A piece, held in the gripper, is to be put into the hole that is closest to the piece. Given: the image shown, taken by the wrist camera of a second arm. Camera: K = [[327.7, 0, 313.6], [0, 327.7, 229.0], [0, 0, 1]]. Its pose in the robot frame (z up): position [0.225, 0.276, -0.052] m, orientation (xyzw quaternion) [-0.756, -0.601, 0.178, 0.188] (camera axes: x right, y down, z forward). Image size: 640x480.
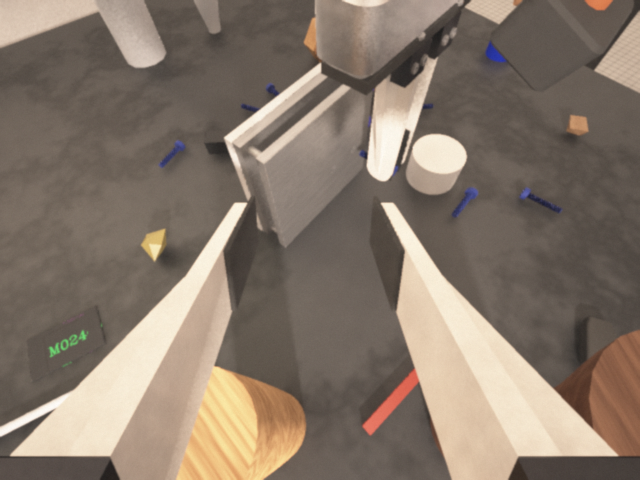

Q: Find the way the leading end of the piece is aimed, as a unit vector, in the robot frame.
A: [-0.79, -0.61, 0.00]
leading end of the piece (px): (360, 152)
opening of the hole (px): (353, 148)

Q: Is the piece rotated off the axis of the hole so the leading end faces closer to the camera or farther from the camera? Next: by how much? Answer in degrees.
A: 0°
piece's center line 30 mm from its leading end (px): (394, 171)
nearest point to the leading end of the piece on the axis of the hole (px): (361, 153)

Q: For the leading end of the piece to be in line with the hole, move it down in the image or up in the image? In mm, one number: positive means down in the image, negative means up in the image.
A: 0.2
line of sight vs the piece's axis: 69°

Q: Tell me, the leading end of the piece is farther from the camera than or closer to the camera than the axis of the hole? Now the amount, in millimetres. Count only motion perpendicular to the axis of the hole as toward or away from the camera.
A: closer, 0.5 mm
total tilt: 0°
